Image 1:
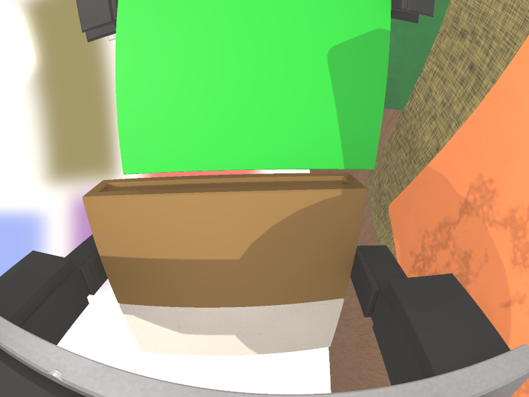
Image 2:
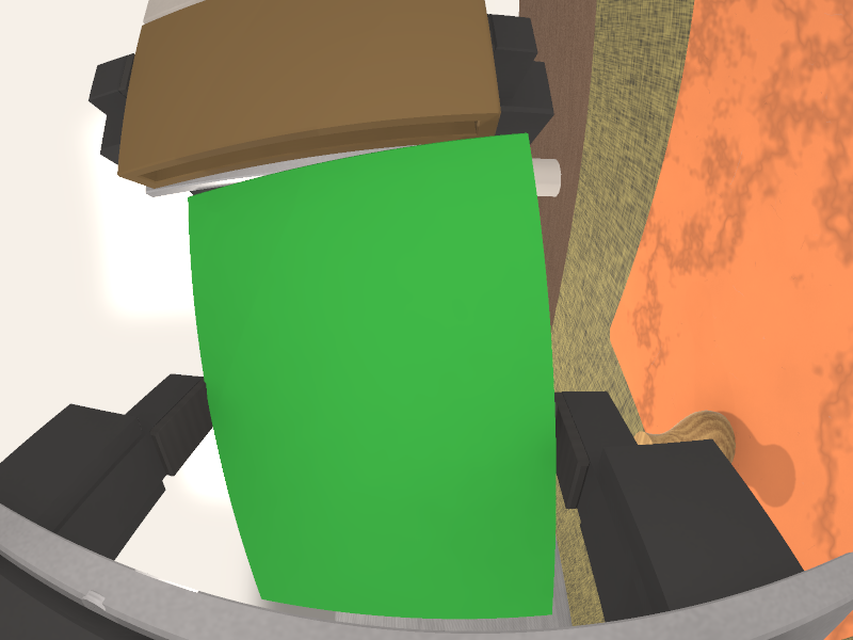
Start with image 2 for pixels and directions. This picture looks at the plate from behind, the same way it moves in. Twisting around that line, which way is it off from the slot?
Counterclockwise.
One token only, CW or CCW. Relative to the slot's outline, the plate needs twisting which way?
CW
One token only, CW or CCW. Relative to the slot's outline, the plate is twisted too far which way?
CCW
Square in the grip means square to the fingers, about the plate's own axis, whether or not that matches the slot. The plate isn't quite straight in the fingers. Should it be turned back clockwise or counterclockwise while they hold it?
It should be turned back clockwise, 5.2 degrees.
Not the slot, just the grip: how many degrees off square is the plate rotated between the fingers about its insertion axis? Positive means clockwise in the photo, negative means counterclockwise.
-5.2°
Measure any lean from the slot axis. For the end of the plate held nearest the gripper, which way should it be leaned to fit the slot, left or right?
left
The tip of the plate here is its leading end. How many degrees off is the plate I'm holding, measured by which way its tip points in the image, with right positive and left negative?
-2.4°
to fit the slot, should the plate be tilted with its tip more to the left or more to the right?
right
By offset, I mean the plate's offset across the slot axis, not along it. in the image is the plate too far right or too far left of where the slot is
too far right
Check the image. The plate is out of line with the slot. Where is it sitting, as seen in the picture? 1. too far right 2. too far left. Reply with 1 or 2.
1
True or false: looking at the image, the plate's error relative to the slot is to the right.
True
